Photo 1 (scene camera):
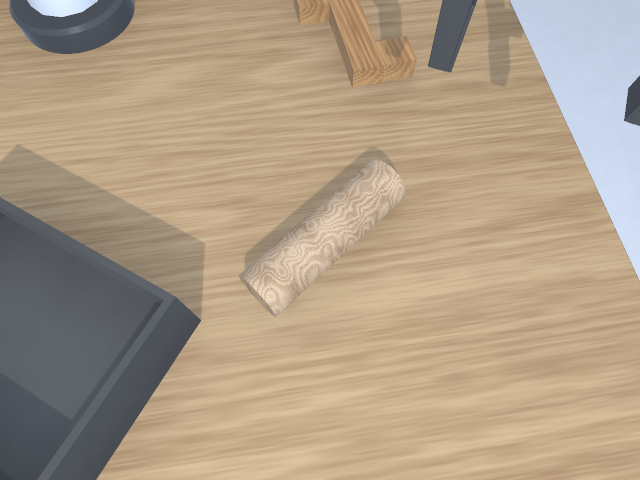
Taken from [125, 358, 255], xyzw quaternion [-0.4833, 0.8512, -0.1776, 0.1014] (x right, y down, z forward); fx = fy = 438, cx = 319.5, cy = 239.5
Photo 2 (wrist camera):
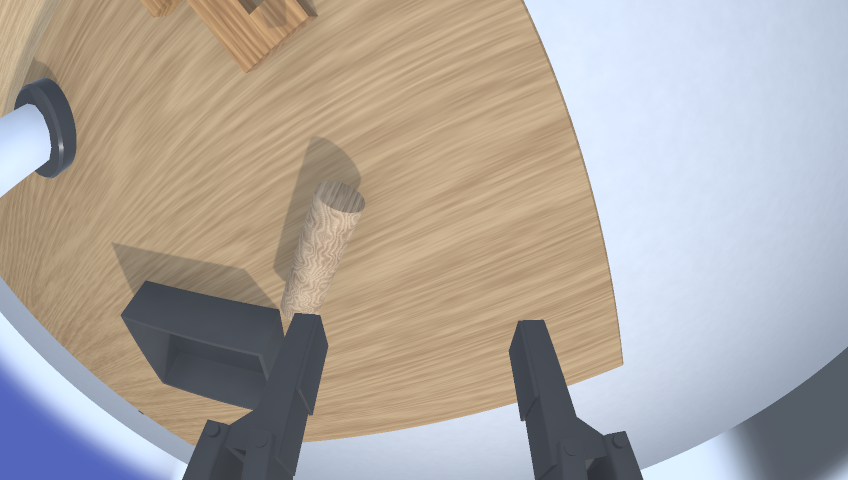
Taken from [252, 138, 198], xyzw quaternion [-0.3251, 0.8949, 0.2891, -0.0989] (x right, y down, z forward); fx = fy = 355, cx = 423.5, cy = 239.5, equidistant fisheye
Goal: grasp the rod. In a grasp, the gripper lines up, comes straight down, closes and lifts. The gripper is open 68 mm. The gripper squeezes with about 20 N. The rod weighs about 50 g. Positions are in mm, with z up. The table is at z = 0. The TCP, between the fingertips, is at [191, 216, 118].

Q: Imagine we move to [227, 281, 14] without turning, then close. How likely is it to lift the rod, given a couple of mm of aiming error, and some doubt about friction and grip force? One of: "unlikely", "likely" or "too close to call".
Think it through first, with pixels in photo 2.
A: Open fingertips: [270, 230] and [368, 233]
Their height above the table: 14 mm
Way in: clear.
The fingers overlap it by 18 mm from their tips.
Width at the pads: 39 mm
Once gripped, the pads press on it about 5° from head-on.
Weight: about 50 g
Center of mass: [316, 259], 24 mm horizontally from the middle of where it's gripped
The pads can hold that.
Answer: likely

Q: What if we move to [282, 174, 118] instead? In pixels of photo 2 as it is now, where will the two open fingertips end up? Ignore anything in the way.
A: [140, 94] and [375, 64]

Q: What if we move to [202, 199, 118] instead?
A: [321, 293] and [530, 299]

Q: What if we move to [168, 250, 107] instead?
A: [339, 368] and [485, 373]

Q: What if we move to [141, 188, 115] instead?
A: [478, 345] and [630, 338]

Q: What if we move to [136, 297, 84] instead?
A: [352, 387] and [461, 391]

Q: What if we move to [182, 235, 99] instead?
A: [332, 327] and [487, 332]

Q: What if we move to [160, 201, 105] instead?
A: [418, 321] and [578, 320]

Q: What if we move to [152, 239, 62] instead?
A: [387, 304] and [509, 306]
